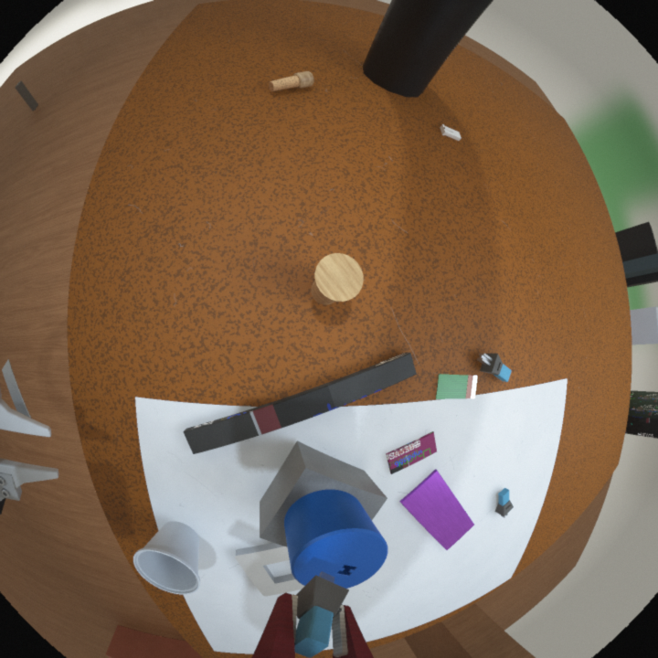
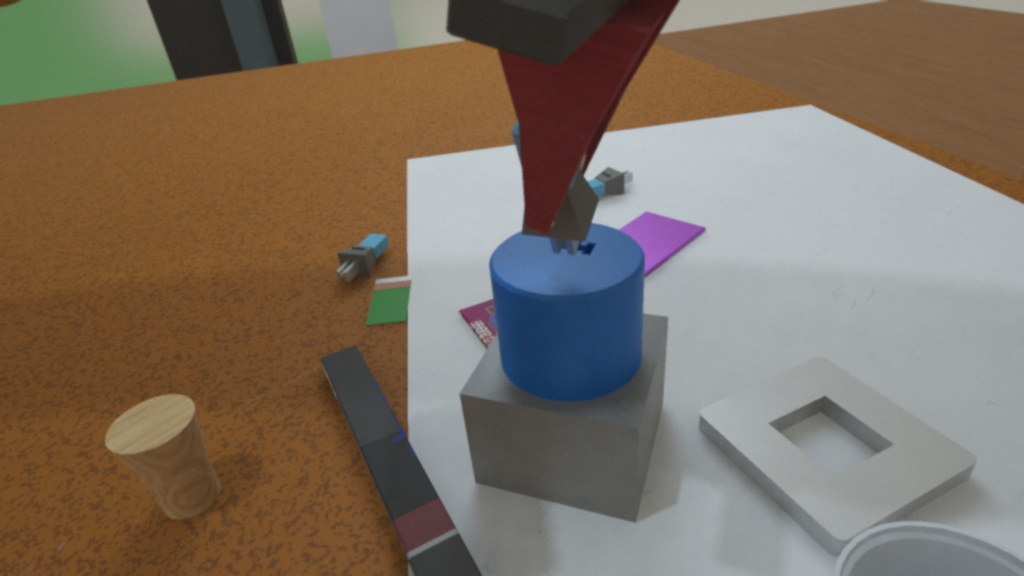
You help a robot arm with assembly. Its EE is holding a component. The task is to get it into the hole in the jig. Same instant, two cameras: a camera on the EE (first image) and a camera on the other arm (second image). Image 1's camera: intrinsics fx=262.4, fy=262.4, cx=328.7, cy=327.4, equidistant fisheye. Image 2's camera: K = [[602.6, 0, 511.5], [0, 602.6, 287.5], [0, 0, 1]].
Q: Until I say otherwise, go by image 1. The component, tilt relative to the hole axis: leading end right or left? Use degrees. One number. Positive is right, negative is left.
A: 15
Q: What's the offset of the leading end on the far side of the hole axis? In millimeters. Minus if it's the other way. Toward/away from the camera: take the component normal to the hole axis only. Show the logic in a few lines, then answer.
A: Image 1: leading end at (324, 577), hole at (346, 570)
Image 2: leading end at (567, 245), hole at (581, 247)
Let g be the gap along the axis, d the offset away from image 1's camera, and s the offset to the right in image 1
s ≈ -9.6 mm
In image 1 it looks 0.1 mm out along the axis: 0.78 g + 0.62 d + 0.03 s = 0.1
In image 2 it looks -3.6 mm across the axis (right is positive): 0.89 d - 0.46 s = -3.6
Solving: g = 7.7 mm, d = -9.0 mm
Answer: -9.0
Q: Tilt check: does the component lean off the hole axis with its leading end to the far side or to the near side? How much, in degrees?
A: 15° to the far side
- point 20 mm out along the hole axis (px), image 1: (361, 602)
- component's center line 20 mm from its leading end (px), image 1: (317, 610)
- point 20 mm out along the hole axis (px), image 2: (579, 180)
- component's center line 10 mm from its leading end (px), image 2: (561, 219)
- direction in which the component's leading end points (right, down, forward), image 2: [0.21, 0.59, 0.78]
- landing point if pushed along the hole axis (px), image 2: (568, 271)
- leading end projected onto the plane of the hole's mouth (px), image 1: (320, 565)
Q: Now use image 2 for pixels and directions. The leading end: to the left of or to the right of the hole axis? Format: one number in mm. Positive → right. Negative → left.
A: -3.8
